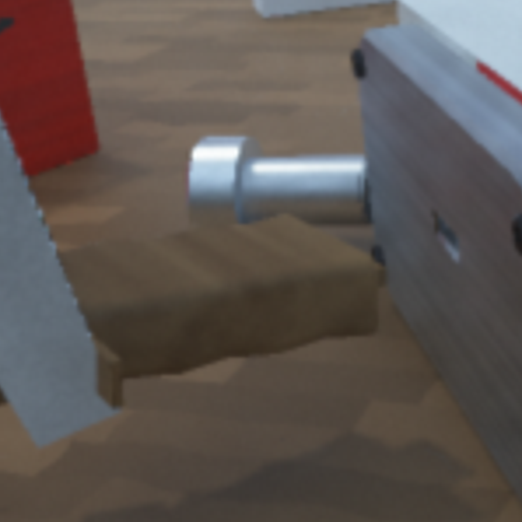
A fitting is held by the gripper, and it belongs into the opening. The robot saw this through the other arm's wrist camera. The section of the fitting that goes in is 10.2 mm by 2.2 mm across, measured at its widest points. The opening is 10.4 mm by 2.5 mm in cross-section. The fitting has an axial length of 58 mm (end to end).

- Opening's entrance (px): [446, 236]
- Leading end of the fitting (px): [365, 265]
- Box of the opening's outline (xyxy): [434, 212, 458, 260]
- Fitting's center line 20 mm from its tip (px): [213, 291]
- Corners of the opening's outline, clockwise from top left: [434, 212], [457, 240], [458, 260], [435, 231]
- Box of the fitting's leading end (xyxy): [345, 247, 386, 284]
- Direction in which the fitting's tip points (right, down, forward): [0.83, -0.19, 0.52]
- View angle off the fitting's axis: 61°
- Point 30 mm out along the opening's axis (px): [193, 278]
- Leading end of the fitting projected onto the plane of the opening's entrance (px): [439, 253]
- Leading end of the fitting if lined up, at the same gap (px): [370, 248]

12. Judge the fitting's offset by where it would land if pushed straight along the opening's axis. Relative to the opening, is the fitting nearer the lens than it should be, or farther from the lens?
Farther

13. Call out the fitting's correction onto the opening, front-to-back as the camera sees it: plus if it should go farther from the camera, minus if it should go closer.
-5.2 mm

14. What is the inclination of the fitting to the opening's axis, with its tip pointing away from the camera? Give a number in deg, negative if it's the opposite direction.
19

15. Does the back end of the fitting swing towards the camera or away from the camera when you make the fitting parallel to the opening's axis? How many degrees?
19° away
